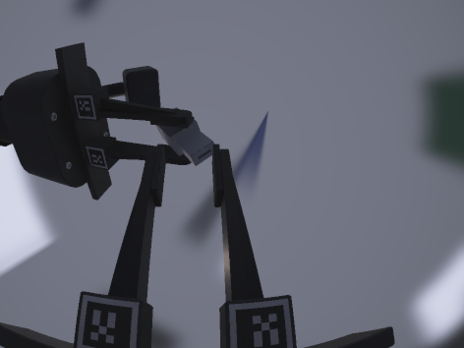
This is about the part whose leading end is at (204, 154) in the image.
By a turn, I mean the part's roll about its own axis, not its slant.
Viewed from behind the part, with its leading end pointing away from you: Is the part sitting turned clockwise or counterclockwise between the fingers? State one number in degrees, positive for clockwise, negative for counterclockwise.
20
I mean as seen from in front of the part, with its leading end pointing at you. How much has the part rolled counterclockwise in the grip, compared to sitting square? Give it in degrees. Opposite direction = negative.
20
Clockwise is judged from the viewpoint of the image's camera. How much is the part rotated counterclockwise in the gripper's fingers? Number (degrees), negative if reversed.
20
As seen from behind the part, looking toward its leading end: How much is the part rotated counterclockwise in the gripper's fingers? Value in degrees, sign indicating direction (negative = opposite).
-20
